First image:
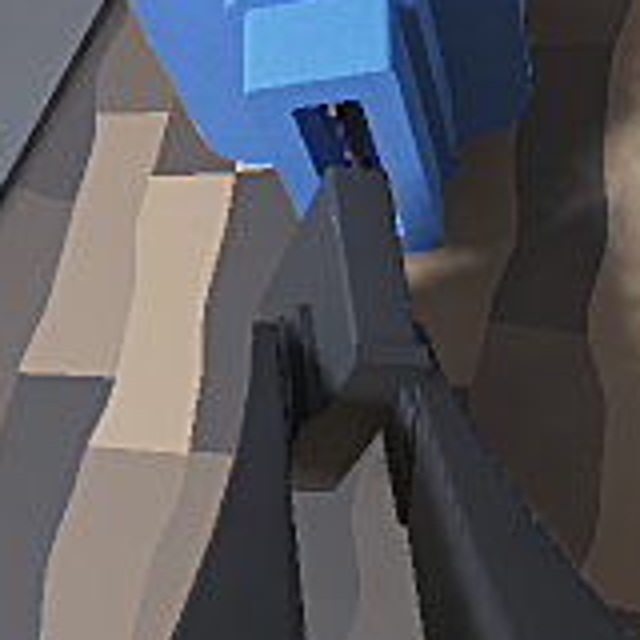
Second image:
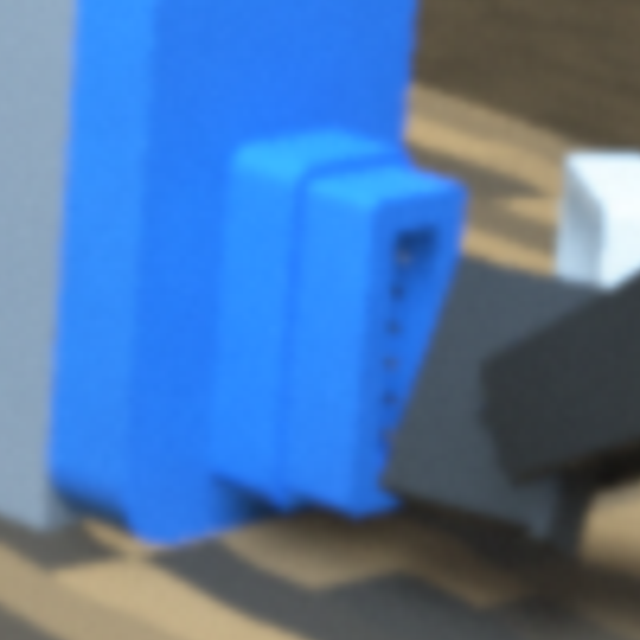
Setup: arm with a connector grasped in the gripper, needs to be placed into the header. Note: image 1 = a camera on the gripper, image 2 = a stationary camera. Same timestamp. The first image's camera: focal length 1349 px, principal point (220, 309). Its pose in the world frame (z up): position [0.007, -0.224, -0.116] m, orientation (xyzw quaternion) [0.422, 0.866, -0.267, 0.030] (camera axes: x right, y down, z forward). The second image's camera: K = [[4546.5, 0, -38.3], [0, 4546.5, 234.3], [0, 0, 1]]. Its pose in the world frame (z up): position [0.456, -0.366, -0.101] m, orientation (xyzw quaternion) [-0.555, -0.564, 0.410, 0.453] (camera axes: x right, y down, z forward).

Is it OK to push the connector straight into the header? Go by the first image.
No. Tilt the connector's rear end 6° left and 3° farther from the camera, pivoting on its leading end. Twist it 30° counterclockwise, as seen from its rear end. Shift the connector 3.9 mm right and 1.7 mm closer to the camera. Then slide it straight in.
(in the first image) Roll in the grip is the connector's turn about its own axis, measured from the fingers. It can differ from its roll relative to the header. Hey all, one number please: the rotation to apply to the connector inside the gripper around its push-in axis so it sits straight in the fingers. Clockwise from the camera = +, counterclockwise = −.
-13°
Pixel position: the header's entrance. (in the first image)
(352, 177)
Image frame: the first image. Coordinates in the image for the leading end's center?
(318, 242)
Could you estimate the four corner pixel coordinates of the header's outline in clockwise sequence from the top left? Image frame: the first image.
(290, 108), (360, 98), (405, 235), (345, 242)
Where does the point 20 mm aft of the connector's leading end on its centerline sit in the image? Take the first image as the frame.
(340, 404)
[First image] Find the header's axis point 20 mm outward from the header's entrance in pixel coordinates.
(355, 339)
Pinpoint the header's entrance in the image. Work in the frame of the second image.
(407, 350)
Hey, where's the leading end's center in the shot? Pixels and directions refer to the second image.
(430, 379)
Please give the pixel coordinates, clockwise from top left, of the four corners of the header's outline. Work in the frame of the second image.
(395, 232), (439, 224), (419, 465), (375, 476)
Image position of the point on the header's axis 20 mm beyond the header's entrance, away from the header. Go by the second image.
(540, 394)
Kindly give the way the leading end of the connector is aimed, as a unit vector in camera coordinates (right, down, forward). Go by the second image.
[-0.75, -0.17, 0.63]
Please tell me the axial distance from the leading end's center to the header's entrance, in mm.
7.3 mm
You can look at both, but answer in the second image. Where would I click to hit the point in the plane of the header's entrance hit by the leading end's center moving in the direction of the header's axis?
(382, 363)
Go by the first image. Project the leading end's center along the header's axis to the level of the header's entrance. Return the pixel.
(317, 185)
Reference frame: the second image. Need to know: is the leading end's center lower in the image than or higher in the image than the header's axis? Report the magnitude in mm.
Lower, 2.3 mm
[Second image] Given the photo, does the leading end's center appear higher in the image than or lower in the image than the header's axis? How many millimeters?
Lower, 2.3 mm
